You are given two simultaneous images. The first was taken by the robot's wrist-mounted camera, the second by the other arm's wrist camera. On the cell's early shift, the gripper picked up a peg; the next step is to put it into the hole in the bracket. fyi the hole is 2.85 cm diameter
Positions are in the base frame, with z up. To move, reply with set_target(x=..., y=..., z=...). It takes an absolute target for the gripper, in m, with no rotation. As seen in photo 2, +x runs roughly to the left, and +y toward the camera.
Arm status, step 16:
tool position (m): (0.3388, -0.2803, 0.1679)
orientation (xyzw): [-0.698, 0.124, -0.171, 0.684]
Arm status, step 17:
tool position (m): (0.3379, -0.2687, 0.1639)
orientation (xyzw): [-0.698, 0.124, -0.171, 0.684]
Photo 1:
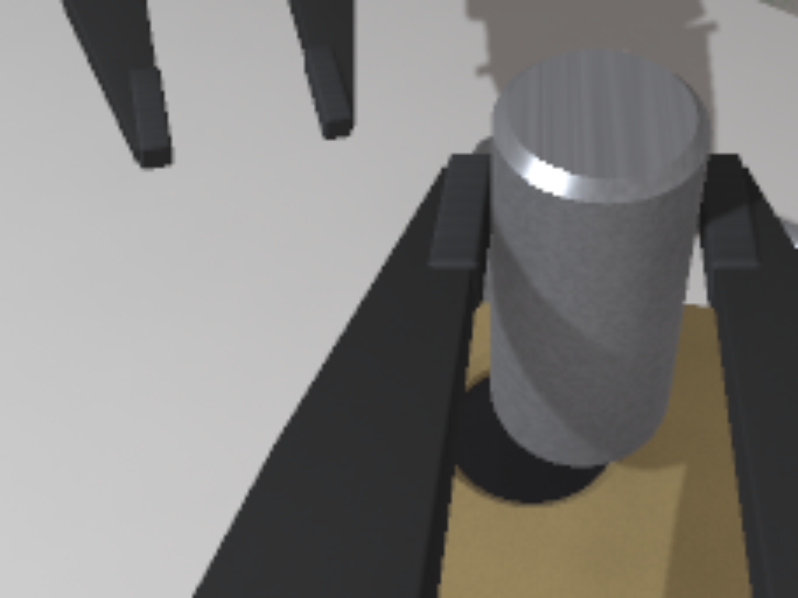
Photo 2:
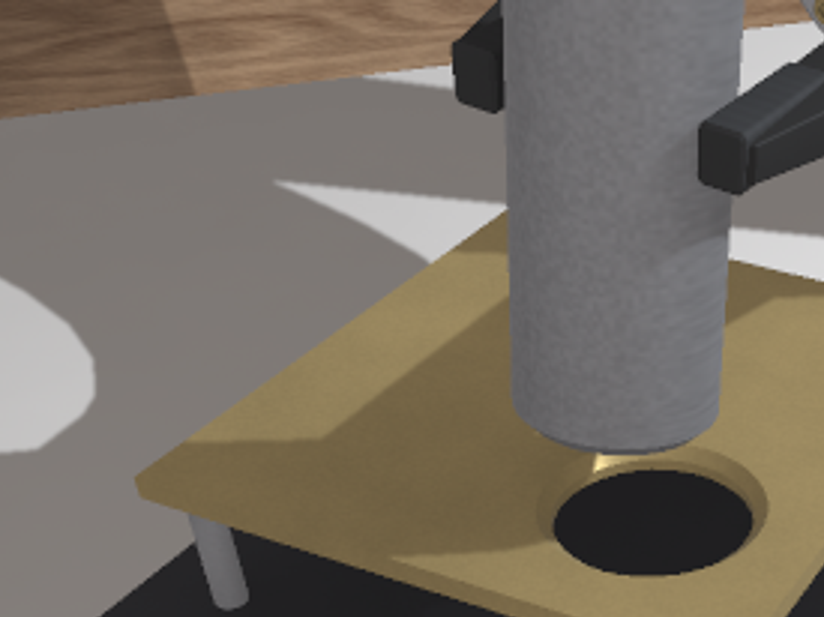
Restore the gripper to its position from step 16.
set_target(x=0.3388, y=-0.2803, z=0.1679)
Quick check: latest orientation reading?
[-0.698, 0.124, -0.171, 0.684]
